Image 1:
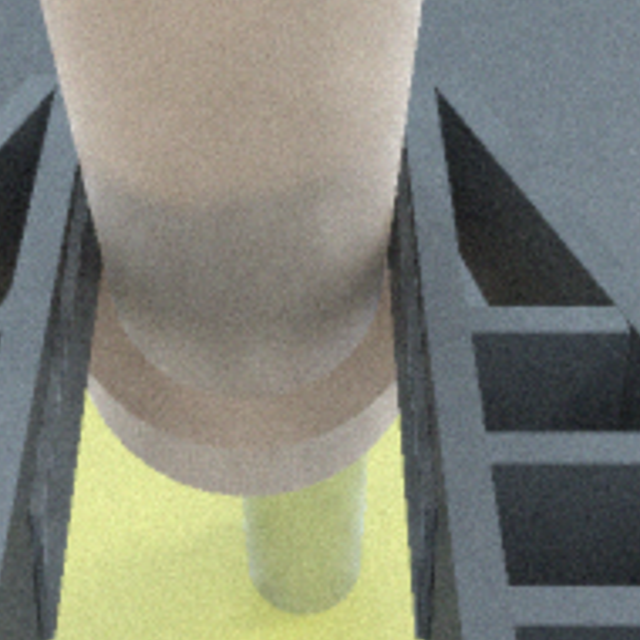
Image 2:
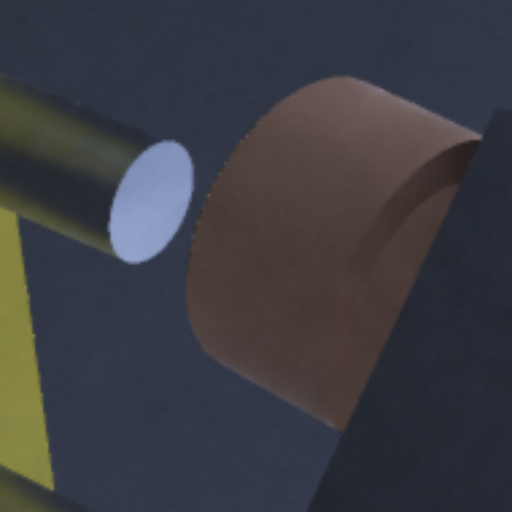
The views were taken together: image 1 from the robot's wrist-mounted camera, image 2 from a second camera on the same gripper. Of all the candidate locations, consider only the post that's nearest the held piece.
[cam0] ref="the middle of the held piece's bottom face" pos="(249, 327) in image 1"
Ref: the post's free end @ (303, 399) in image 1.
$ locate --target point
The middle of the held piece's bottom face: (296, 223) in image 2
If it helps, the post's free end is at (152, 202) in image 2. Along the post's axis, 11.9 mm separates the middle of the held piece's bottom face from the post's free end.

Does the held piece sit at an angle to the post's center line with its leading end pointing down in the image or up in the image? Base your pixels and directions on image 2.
up
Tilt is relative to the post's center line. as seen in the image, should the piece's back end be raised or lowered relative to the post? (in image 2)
it should be raised.
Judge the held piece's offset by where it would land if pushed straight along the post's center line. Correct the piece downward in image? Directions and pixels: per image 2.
Yes
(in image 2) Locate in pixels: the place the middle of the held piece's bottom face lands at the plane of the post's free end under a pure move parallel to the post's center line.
(149, 163)
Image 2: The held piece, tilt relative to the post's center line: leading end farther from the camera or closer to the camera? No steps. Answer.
farther
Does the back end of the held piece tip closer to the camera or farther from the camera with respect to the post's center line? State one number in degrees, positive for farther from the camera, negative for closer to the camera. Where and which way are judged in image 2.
-5.0
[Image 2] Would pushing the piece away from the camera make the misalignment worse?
No
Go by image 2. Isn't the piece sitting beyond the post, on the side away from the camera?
No
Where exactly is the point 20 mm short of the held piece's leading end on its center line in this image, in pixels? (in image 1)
(243, 206)
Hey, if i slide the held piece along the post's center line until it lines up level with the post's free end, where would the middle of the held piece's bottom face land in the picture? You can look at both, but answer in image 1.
(254, 404)
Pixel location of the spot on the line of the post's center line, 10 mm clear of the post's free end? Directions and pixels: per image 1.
(303, 335)
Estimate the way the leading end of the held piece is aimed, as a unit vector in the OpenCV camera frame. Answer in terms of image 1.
[0.00, 0.39, 0.92]
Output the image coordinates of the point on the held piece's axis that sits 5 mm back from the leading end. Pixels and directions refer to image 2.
(355, 253)
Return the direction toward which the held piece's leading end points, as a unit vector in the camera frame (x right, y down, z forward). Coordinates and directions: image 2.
[-0.81, -0.40, 0.42]
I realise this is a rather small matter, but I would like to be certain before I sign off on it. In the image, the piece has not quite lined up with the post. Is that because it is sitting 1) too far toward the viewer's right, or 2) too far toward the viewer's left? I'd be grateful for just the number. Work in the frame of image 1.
2
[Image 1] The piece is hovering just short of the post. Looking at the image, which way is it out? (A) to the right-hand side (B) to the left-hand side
B
